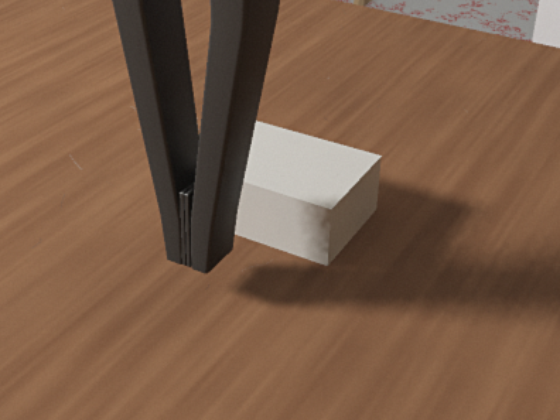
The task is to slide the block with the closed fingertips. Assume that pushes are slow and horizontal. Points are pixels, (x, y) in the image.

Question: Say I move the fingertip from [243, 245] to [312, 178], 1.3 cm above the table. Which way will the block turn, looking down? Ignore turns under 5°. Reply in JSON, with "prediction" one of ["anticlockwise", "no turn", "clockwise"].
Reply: {"prediction": "anticlockwise"}
